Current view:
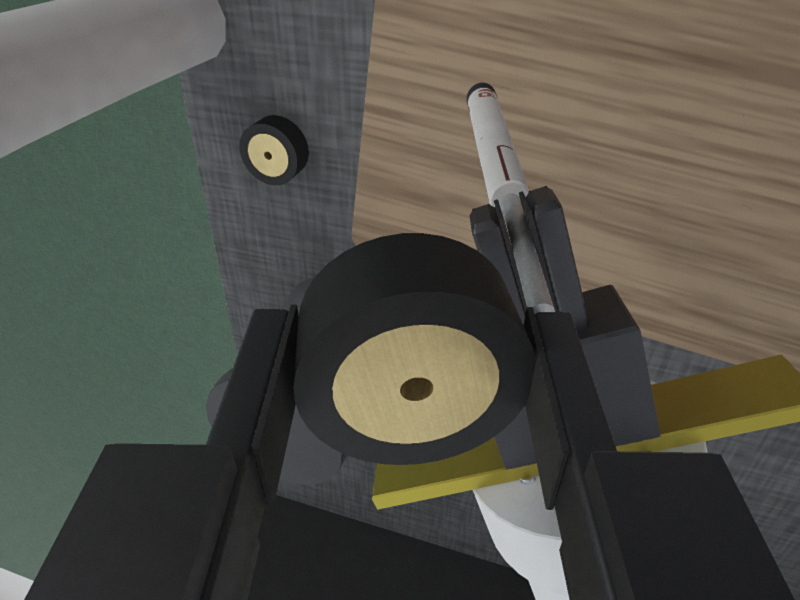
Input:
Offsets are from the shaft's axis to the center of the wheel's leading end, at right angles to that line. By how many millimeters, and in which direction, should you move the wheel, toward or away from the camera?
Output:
7.2 mm away from the camera

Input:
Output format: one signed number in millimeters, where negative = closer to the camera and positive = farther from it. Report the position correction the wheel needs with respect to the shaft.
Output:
7.2

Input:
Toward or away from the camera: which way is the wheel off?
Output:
Toward the camera

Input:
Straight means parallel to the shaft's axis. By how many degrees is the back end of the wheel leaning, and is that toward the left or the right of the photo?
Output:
7°, toward the right.

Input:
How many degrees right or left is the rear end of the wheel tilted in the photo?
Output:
7° right.

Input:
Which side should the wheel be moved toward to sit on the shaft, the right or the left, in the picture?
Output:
right

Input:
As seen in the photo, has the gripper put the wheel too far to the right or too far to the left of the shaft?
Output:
It has put it too far to the left.

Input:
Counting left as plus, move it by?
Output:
-28.5 mm
